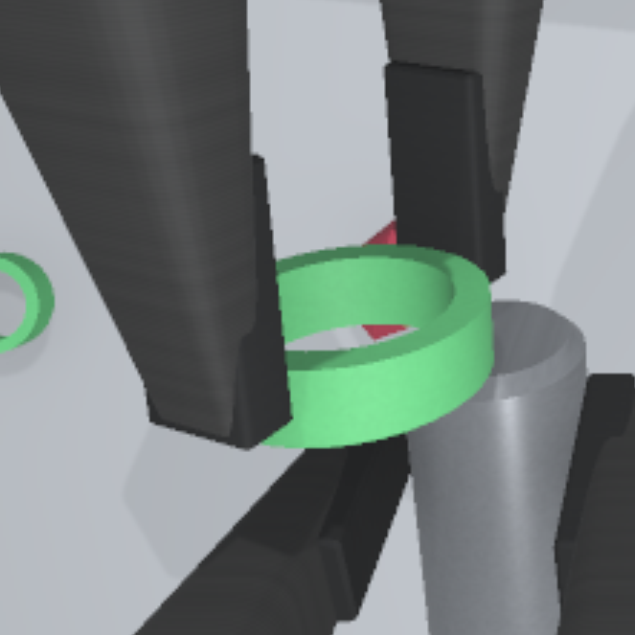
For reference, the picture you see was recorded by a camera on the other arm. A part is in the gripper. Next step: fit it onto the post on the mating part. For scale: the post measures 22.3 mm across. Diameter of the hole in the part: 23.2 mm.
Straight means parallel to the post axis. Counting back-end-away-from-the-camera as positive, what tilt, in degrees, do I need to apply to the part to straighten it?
-2 degrees

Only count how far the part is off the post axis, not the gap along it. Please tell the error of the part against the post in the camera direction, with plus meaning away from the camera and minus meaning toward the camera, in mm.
-6.6 mm

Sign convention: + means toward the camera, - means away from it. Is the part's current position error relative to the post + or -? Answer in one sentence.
The error is +.

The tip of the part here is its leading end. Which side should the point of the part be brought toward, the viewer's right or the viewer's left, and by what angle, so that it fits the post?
The viewer's right, 2°

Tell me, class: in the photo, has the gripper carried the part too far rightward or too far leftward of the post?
It has carried it too far leftward.

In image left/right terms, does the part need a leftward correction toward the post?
No

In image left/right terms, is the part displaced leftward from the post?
Yes
